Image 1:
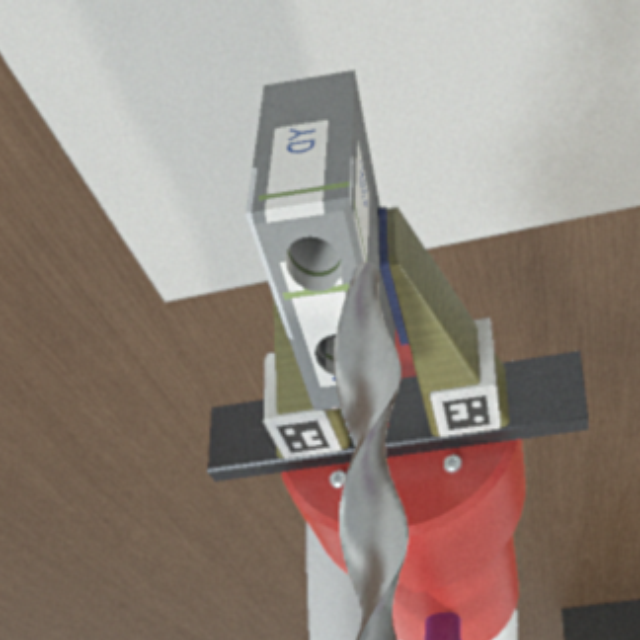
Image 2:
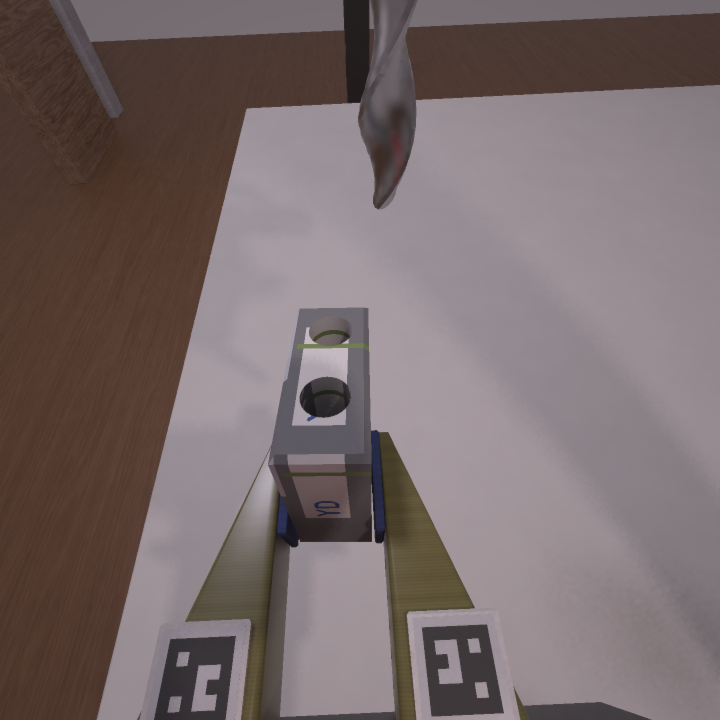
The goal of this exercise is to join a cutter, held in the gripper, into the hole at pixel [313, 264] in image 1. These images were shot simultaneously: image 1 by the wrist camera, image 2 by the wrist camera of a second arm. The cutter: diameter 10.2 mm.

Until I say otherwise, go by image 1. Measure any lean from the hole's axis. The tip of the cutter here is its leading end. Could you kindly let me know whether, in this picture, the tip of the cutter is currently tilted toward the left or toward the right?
The tip is tilted toward the left.

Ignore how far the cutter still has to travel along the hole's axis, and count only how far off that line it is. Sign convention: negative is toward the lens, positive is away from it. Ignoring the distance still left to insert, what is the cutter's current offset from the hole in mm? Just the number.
-16

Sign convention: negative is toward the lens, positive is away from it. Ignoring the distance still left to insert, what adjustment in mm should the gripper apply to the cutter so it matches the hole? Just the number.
16

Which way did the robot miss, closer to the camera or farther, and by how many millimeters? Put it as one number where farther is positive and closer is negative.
-16 mm

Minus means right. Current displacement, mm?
-9 mm

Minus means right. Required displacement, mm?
9 mm

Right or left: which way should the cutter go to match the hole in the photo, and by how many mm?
Left, 9 mm

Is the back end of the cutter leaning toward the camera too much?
No

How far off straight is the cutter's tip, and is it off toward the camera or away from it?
18°, toward the camera

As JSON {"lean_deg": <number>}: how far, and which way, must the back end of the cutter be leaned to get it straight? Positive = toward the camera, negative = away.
{"lean_deg": 18}
